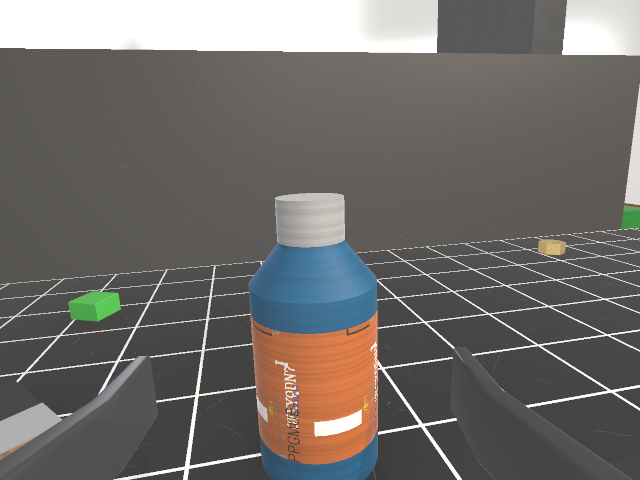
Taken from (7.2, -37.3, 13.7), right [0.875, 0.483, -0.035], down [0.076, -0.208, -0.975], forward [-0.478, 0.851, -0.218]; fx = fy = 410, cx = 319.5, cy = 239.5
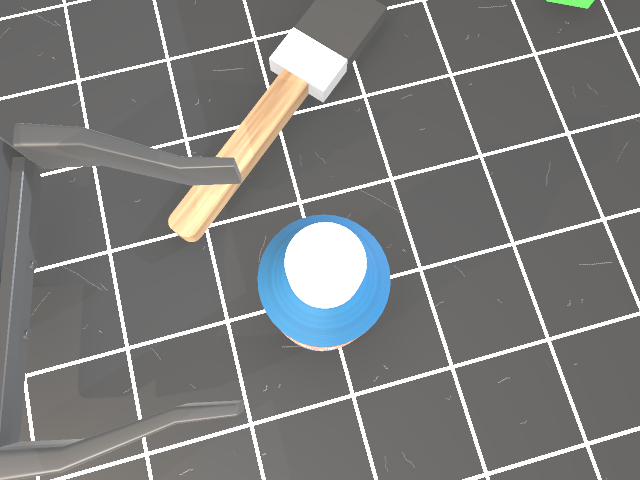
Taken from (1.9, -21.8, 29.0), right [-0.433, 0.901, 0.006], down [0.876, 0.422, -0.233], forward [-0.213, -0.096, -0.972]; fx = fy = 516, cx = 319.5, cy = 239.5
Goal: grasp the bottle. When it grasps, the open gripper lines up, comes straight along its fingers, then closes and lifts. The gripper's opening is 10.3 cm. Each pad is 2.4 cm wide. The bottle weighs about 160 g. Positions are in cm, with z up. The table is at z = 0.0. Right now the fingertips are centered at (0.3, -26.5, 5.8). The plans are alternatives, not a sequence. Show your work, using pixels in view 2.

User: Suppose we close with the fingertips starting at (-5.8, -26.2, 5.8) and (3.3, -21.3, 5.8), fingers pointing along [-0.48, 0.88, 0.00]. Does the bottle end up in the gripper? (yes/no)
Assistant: Open fingertips: (305, 173) and (314, 398)
Their height above the table: 5.8 cm
Way in: clear.
The fingers overlap it by 2.1 cm from their tips.
Width at the pads: 5.1 cm
Once gripped, the pads press on it about 15° from head-on.
Weight: about 160 g
Center of mass: (323, 289)
The pads can hold that.
Answer: yes

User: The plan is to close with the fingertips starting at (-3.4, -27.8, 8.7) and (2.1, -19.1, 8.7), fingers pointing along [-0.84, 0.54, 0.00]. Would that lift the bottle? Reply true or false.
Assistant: Open fingertips: (242, 178) and (379, 398)
Their height above the table: 8.7 cm
Way in: clear.
The fingers overlap it by 2.0 cm from their tips.
Width at the pads: 5.1 cm
Once gripped, the pads press on it about 15° from head-on.
Weight: about 160 g
Center of mass: (323, 289)
The pads can hold that.
Answer: true

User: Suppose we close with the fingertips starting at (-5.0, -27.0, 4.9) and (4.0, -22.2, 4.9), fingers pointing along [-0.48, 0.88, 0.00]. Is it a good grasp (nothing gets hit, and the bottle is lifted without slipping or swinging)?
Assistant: Open fingertips: (282, 184) and (289, 403)
Their height above the table: 4.9 cm
Way in: clear.
The fingers overlap it by 1.0 cm from their tips.
They meet a corner or a slope.
That's too steep for friction to hold.
Answer: No

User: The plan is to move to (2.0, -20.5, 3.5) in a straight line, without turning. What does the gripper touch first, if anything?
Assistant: Path of the gripper's tip: (239, 283) to (339, 377)
Height above the table: 5.8 cm to 3.5 cm
After 4.6 cm, a finger hits the bottle at (305, 246).
Answer: The bottle

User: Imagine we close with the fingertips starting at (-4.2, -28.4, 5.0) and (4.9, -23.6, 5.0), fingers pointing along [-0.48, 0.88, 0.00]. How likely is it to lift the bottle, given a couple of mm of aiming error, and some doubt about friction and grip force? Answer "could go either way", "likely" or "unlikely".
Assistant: Open fingertips: (249, 187) and (252, 407)
Their height above the table: 5.0 cm
Way in: clear.
Between the pads: nothing. They close 0.7 cm short of it.
Answer: unlikely

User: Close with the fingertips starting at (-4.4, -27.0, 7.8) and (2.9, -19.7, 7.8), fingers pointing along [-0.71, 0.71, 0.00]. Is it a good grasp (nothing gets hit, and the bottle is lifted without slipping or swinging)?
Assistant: Open fingertips: (273, 174) and (355, 409)
Their height above the table: 7.8 cm
Way in: clear.
The fingers overlap it by 2.2 cm from their tips.
Width at the pads: 5.2 cm
Once gripped, the pads press on it about 15° from head-on.
Weight: about 160 g
Center of mass: (323, 289)
The pads can hold that.
Answer: Yes.

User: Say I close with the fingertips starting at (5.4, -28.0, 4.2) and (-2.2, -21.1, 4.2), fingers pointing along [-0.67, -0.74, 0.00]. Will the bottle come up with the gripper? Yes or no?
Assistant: Open fingertips: (164, 374) and (368, 290)
Their height above the table: 4.2 cm
Way in: a finger hits the bottle at (378, 305).
Answer: No
